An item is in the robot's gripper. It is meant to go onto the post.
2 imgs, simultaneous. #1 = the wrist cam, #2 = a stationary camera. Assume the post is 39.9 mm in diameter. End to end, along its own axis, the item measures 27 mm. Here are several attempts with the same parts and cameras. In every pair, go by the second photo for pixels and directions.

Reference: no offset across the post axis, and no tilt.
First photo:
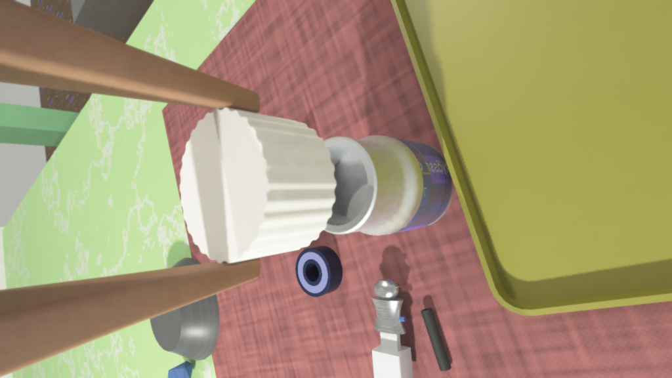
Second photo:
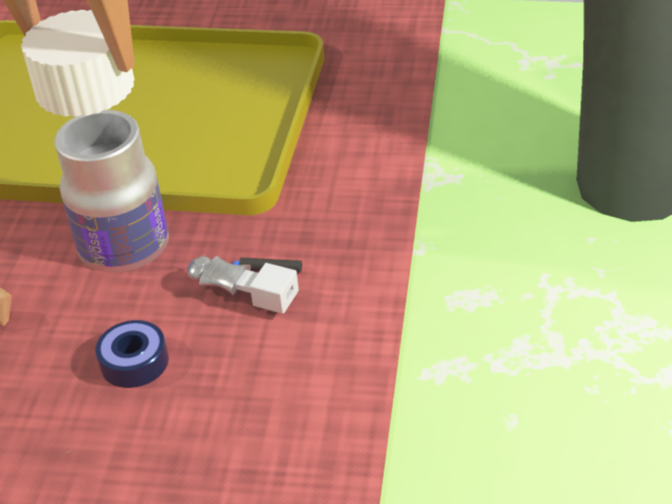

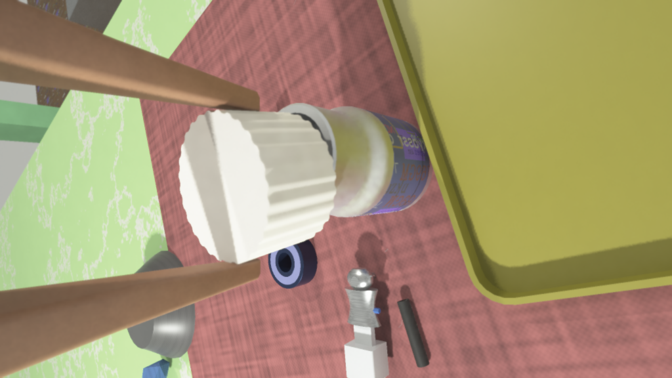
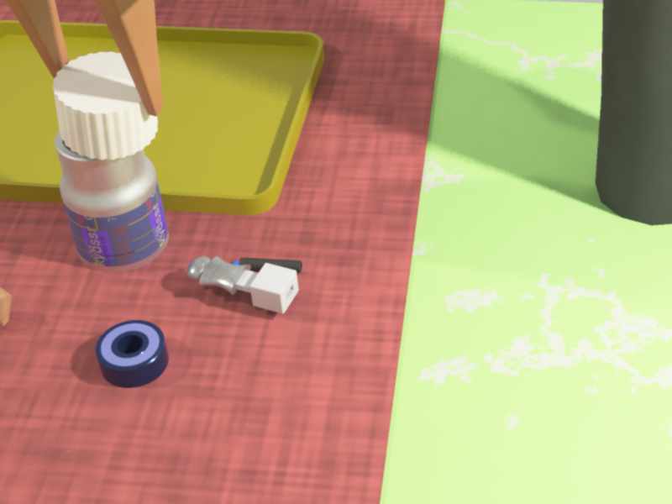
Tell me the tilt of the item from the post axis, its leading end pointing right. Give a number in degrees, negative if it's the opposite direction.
-5
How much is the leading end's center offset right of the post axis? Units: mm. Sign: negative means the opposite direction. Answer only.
6
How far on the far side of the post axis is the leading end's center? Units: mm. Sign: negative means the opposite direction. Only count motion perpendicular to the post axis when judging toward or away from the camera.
-4
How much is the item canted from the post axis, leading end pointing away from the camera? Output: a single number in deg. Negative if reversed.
5
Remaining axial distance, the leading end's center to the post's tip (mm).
5 mm

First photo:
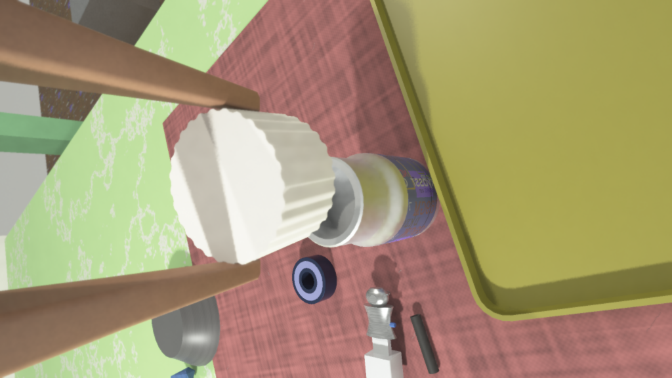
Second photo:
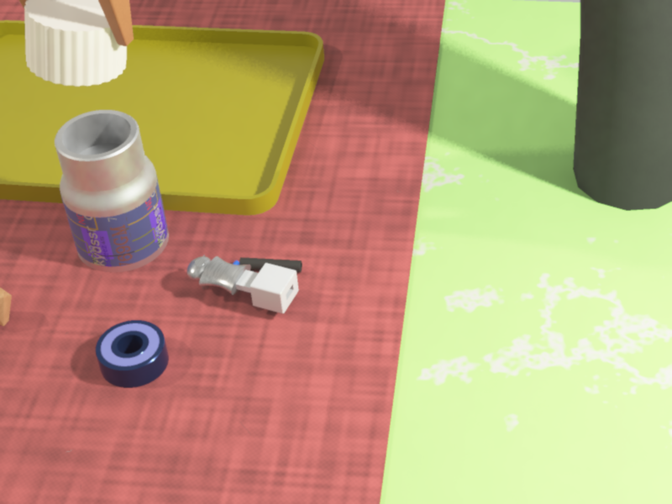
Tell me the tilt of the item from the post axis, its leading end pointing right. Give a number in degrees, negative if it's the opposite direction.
-12
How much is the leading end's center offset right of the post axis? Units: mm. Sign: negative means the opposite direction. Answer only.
-1
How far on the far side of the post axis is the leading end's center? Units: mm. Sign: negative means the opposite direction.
12
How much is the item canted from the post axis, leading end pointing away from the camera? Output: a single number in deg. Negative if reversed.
-2
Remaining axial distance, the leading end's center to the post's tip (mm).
33 mm

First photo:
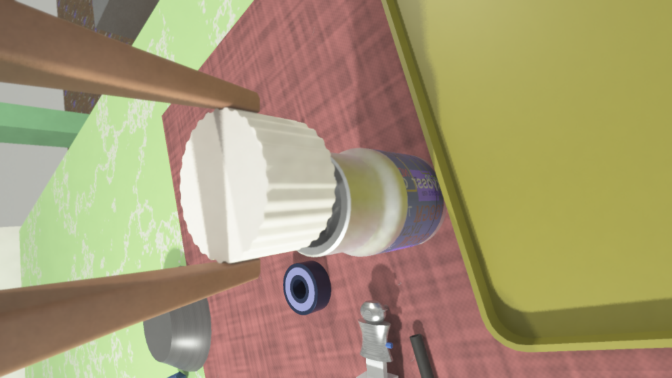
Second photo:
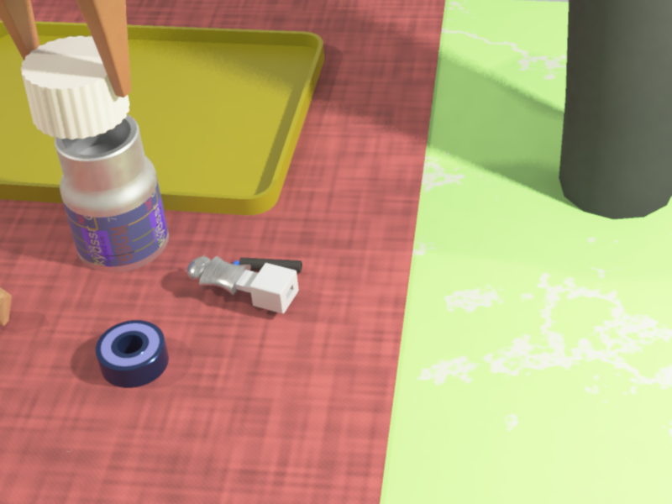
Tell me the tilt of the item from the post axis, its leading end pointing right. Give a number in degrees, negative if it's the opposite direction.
-2
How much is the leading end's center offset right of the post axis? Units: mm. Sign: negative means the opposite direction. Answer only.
-4
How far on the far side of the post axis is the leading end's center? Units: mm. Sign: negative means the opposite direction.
5
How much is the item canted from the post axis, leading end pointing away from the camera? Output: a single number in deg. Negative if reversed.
-1
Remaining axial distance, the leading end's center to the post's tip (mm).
11 mm
